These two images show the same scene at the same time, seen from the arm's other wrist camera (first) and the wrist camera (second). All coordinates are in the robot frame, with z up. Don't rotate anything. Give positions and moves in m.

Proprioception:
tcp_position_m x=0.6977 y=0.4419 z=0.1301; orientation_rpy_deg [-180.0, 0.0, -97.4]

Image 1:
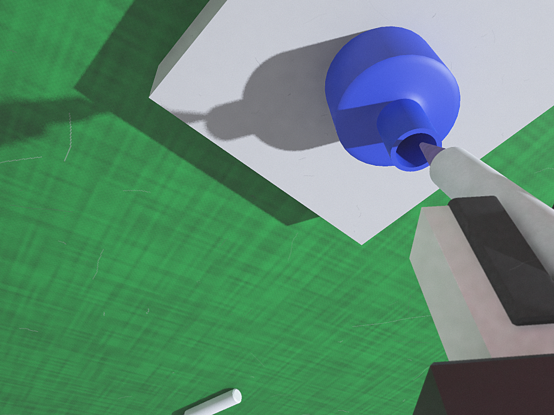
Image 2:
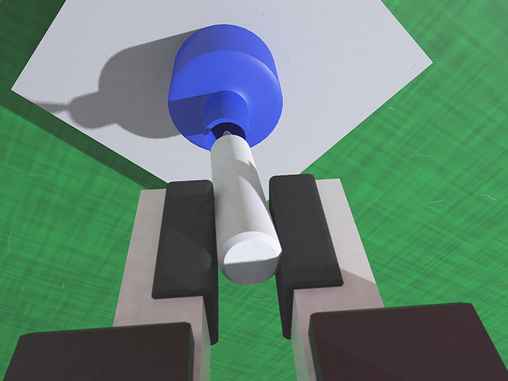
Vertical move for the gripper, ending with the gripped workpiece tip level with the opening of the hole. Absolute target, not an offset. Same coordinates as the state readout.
x=0.6977 y=0.4419 z=0.1268
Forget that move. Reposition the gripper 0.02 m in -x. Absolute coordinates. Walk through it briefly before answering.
Now at x=0.6977 y=0.4419 z=0.1301
Move by x=-0.0200 y=0.0000 z=0.0000
x: 0.6977 - 0.0200 = 0.6777
y: 0.4419 + 0.0000 = 0.4419
z: 0.1301 + 0.0000 = 0.1301
So: x=0.6777 y=0.4419 z=0.1301
